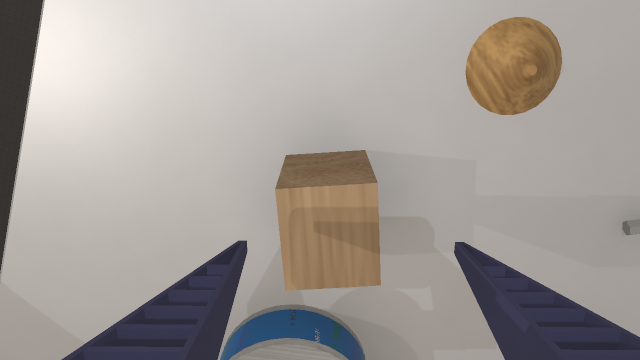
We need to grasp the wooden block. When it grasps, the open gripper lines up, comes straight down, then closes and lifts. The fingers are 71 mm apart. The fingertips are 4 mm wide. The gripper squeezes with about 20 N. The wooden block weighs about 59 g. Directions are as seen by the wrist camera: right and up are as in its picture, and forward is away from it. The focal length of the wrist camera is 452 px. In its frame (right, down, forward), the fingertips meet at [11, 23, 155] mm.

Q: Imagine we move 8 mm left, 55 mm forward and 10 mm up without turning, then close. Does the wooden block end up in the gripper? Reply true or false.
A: true

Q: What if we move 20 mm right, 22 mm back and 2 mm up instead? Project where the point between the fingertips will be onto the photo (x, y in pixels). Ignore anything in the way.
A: [424, 251]

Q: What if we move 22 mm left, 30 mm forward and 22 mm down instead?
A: [292, 289]

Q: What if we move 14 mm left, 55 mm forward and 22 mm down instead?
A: [312, 275]

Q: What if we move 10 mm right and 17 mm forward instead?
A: [374, 240]
